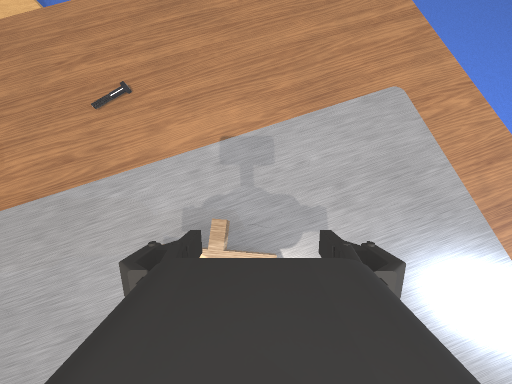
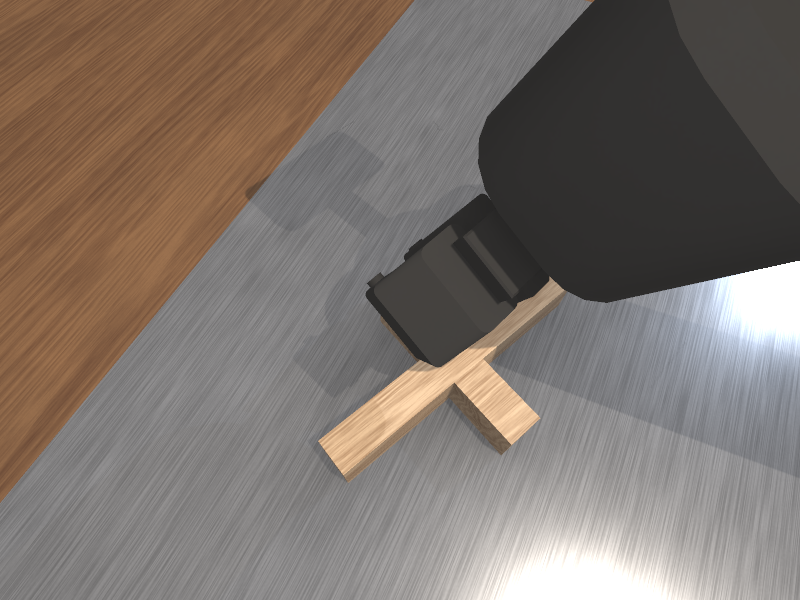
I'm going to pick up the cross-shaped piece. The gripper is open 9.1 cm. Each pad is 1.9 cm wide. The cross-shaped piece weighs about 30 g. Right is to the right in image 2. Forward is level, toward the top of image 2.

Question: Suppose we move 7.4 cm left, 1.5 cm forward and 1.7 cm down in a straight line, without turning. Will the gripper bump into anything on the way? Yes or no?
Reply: No
